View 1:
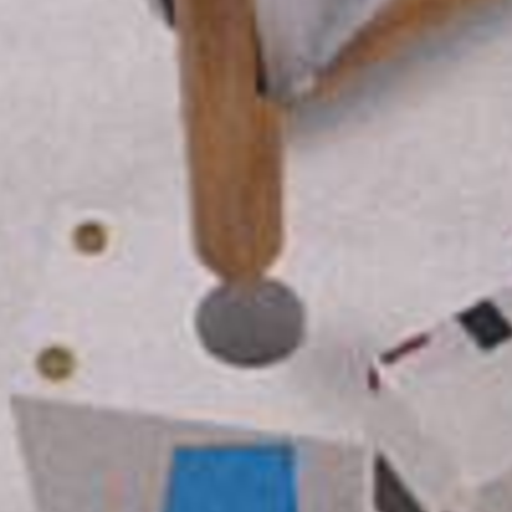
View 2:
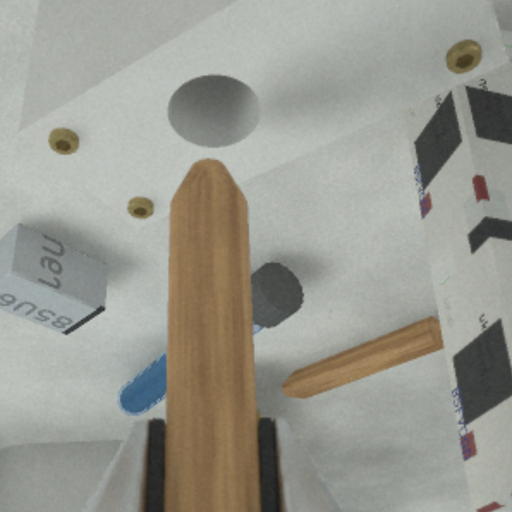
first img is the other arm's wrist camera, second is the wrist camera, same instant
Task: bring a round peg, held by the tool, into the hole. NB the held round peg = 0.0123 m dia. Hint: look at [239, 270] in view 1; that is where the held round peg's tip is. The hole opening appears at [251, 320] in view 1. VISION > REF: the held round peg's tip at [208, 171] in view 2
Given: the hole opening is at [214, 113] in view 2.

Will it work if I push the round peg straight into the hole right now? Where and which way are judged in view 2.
Yes. It's lined up and straight, so slide it straight in.

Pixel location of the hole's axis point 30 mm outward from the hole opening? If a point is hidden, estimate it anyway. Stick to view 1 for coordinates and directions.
[245, 189]

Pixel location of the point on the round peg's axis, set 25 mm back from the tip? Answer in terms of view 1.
[234, 154]

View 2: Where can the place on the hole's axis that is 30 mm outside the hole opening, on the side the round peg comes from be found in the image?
[215, 260]

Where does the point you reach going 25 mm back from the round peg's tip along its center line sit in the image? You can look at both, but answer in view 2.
[210, 303]

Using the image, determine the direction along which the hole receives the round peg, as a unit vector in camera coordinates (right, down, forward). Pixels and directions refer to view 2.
[-0.01, -0.90, 0.44]

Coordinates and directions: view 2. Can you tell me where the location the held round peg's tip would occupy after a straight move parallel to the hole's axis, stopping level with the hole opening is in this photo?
[208, 117]

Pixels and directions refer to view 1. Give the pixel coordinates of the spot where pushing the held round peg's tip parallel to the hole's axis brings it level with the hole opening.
[241, 320]
